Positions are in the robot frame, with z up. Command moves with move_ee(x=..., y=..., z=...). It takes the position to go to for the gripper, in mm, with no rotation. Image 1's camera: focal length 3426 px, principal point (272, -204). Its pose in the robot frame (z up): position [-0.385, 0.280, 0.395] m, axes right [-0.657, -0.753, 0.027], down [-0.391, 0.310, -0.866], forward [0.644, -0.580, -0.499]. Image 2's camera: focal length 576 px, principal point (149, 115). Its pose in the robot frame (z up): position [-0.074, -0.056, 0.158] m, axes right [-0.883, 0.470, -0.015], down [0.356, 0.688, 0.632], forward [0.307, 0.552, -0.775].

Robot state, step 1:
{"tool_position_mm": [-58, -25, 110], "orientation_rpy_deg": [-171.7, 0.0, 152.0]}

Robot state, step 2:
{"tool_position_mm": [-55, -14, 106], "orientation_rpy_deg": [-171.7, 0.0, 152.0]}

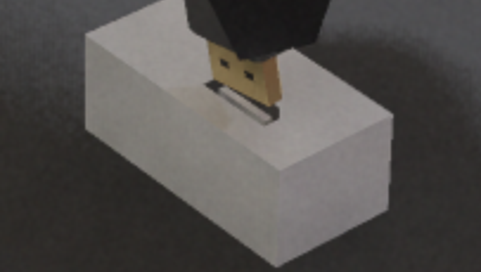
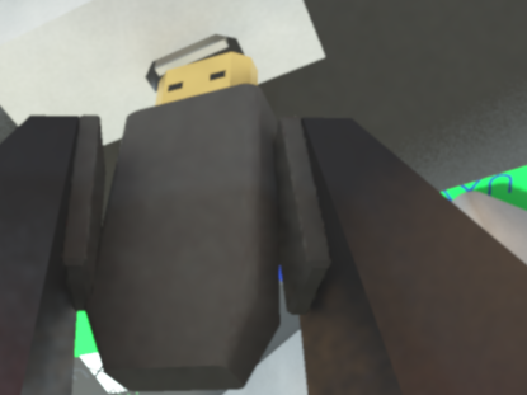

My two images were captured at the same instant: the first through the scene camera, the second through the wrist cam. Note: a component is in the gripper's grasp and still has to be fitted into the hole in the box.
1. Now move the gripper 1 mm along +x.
move_ee(x=-54, y=-14, z=106)

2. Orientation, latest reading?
[-171.7, 0.0, 152.0]

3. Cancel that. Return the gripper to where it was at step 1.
move_ee(x=-58, y=-25, z=110)

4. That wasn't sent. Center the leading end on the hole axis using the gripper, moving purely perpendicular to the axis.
move_ee(x=-53, y=-14, z=106)
